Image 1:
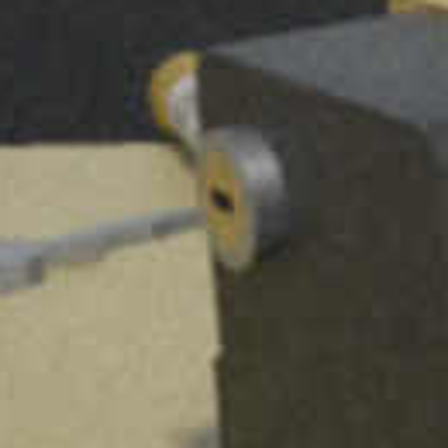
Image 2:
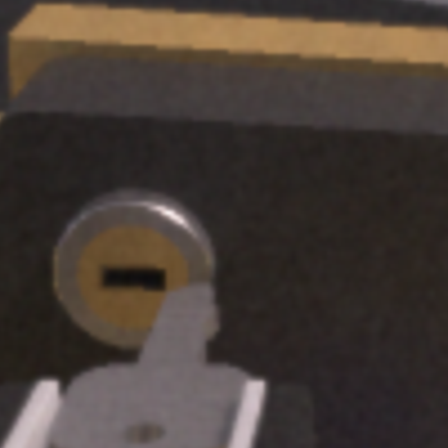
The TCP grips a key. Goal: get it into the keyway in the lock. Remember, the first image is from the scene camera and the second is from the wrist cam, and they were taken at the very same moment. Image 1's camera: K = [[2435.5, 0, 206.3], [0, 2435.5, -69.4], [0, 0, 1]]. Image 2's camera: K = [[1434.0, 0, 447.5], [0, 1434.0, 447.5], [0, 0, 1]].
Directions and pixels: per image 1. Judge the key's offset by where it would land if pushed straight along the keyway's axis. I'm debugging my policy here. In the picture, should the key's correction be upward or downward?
Upward
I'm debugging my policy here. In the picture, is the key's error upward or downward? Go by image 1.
Downward
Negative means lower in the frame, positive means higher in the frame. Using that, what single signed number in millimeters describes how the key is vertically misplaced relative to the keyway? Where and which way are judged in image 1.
-1.4 mm
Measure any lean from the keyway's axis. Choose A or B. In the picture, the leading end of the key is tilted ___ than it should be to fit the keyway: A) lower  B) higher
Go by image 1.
B
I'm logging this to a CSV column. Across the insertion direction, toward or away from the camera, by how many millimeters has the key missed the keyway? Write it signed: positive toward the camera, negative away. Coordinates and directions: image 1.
8.5
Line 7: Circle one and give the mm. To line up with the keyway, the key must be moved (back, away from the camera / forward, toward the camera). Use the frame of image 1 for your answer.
Back, away from the camera, 8.5 mm
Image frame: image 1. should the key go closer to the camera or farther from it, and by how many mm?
farther from the camera, 8.5 mm
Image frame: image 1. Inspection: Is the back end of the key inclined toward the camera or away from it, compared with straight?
The back end is inclined 6.4° away from the camera.
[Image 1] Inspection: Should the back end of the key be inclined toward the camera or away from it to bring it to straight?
The back end should be inclined 6.4° toward the camera.
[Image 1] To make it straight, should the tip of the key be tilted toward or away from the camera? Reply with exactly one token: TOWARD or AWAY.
AWAY
